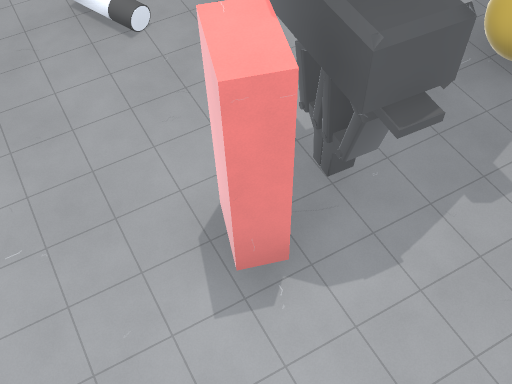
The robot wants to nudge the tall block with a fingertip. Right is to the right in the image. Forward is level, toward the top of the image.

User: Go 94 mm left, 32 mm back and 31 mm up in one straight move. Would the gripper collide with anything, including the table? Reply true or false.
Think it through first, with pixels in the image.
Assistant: Path of the gripper's tip: [333, 161] to [159, 170]
Height above the table: 7 mm to 39 mm
After 21 mm, the body of the gripper hits the tall block at [266, 21].
Answer: true
